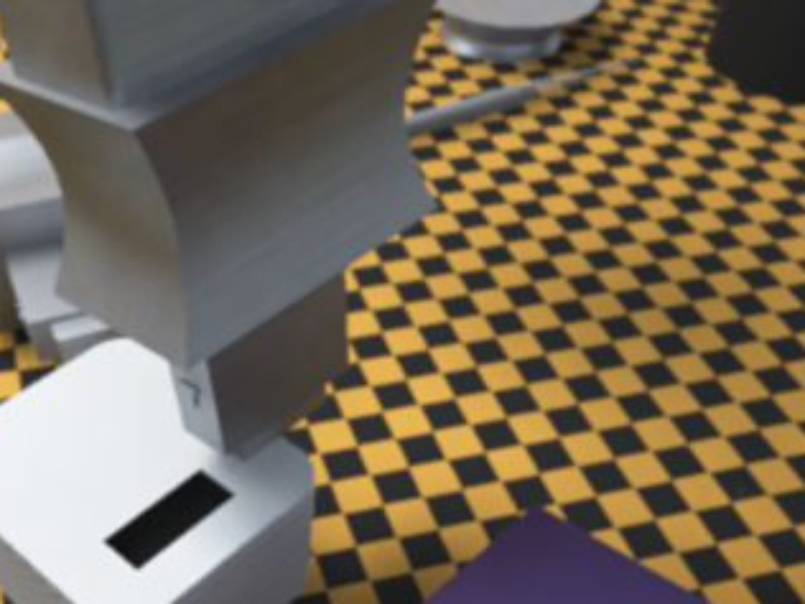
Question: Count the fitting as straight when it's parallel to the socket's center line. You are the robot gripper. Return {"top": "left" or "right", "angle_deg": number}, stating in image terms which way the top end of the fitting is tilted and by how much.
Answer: {"top": "left", "angle_deg": 5.9}

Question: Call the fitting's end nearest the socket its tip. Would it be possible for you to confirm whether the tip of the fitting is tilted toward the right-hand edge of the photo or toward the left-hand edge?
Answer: It is tilted toward the right-hand edge.

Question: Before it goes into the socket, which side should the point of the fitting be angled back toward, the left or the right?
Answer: It should be angled back toward the left.

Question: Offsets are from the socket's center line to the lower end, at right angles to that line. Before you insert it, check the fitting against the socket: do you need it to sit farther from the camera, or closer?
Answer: Closer

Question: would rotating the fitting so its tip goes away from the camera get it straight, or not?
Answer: yes

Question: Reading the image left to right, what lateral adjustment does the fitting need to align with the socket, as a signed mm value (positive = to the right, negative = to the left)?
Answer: -20.6 mm

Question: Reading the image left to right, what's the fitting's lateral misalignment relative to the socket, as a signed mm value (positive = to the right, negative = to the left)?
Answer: +20.6 mm

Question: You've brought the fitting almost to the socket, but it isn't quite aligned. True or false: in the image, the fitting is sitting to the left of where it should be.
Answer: False
